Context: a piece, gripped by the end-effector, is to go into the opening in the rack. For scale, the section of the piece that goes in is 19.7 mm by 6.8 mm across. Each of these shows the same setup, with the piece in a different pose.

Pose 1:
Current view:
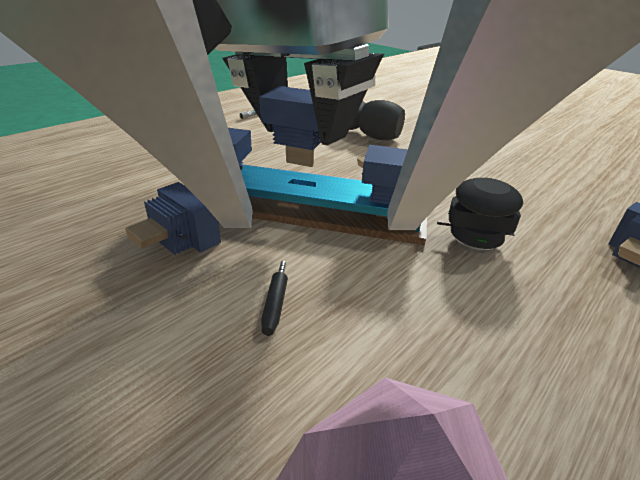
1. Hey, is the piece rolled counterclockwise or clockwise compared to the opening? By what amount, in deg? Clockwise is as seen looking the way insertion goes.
Clockwise, 8°

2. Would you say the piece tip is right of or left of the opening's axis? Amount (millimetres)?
Left, 1 mm

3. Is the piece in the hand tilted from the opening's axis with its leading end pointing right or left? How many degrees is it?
Right, 1°

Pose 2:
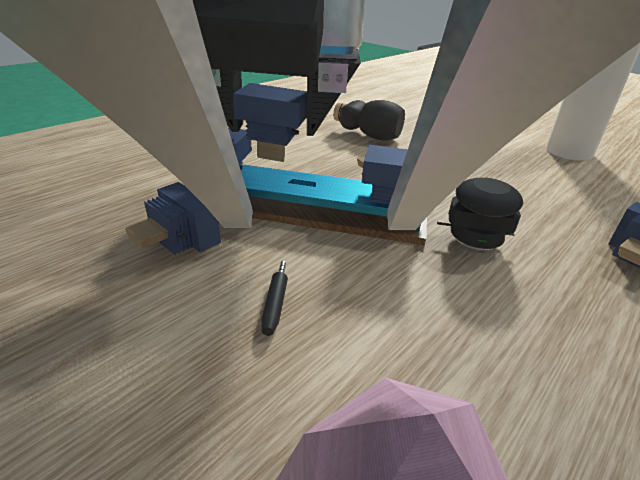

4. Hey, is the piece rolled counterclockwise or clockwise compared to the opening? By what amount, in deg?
0°

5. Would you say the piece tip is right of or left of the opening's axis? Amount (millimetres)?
Left, 21 mm

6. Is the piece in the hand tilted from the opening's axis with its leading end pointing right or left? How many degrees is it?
Left, 3°

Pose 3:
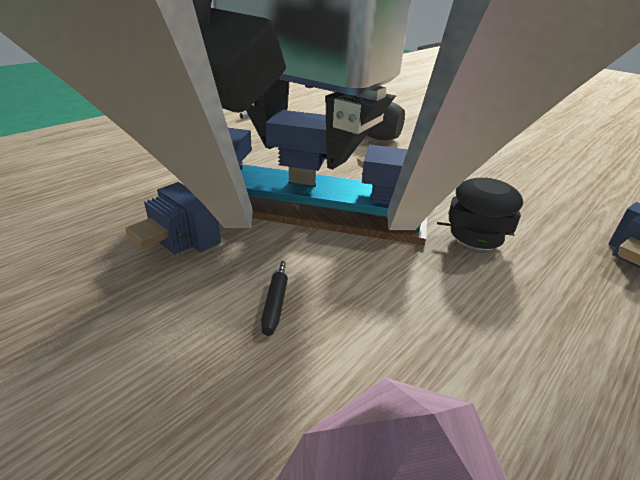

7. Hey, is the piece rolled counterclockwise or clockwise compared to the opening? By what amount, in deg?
0°

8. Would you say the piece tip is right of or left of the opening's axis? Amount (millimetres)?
0 mm

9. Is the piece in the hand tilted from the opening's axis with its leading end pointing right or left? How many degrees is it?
0°

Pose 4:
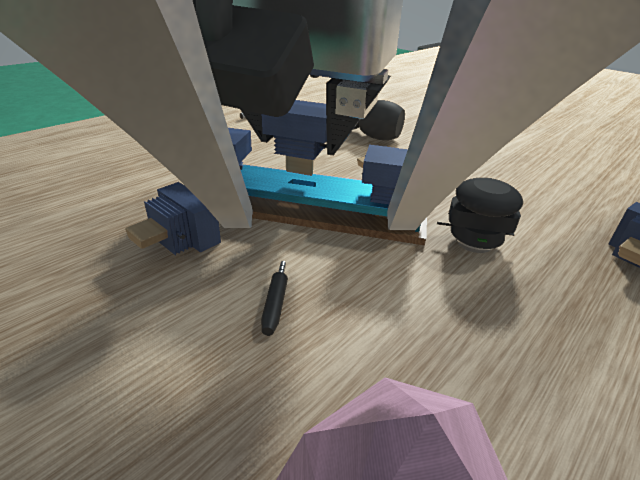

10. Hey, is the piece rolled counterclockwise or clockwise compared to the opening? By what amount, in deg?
Clockwise, 4°

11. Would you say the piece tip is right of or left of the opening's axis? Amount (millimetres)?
Left, 2 mm

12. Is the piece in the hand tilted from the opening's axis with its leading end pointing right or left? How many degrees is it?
0°

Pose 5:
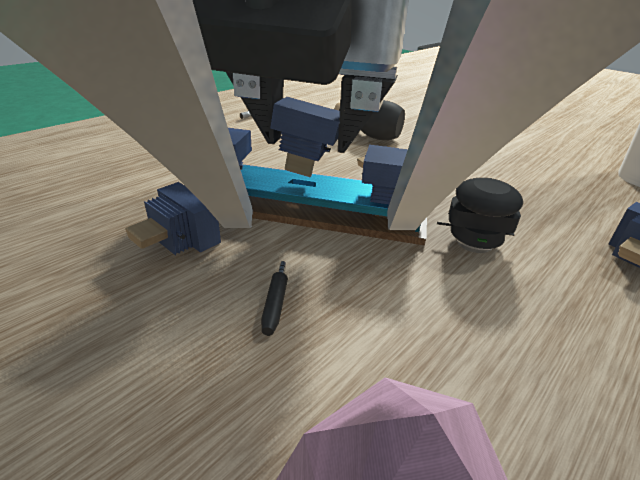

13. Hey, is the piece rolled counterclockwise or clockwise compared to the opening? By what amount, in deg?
0°

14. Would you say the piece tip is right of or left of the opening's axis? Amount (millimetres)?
Left, 3 mm

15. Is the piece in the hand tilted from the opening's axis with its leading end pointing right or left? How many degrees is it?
Left, 10°

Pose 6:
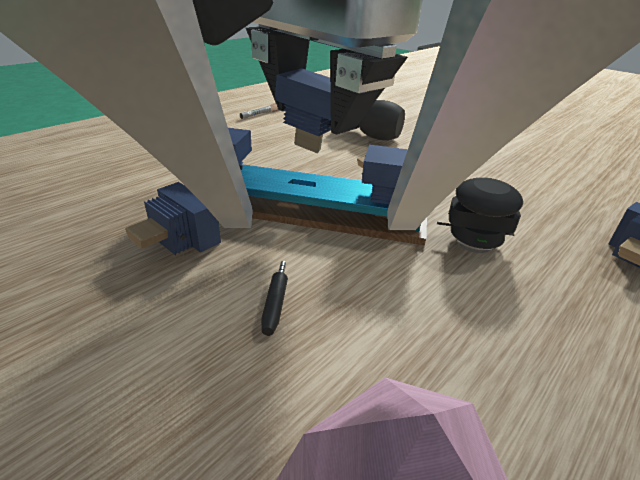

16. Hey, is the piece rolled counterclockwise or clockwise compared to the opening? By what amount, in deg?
Clockwise, 18°

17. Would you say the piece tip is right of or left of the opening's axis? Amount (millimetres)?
Right, 3 mm

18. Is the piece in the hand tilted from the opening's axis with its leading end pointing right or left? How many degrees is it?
Left, 6°

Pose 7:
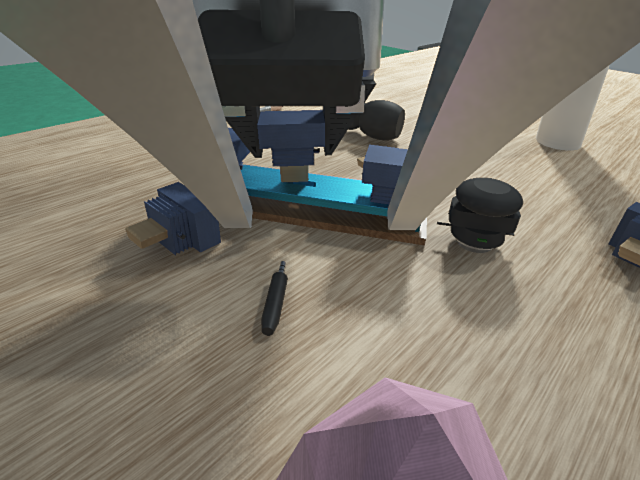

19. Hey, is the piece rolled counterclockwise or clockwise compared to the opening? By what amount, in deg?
Counterclockwise, 16°

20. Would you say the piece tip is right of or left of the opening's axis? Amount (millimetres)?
Left, 6 mm

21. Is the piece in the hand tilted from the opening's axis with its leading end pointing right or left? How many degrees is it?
Right, 3°

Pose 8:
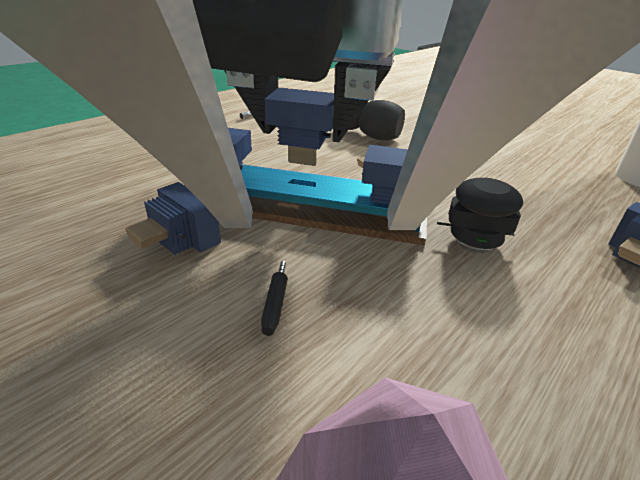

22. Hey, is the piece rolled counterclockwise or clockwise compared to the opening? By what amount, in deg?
0°

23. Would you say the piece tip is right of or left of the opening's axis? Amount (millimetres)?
0 mm

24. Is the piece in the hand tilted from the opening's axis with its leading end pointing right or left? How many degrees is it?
0°
